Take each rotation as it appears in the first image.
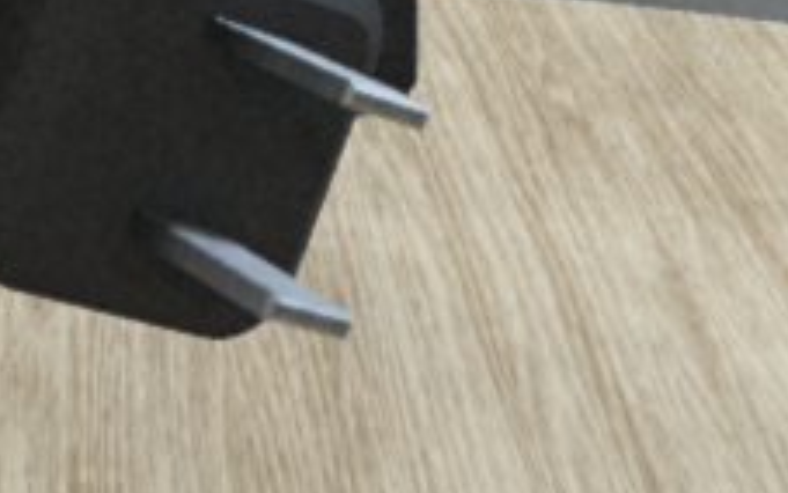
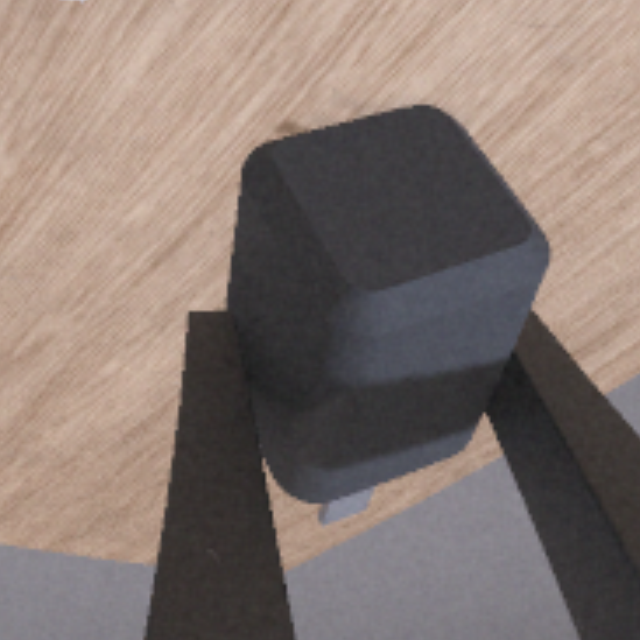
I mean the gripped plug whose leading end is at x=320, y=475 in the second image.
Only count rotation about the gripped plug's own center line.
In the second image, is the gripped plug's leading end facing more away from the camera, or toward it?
away
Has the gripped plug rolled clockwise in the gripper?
yes
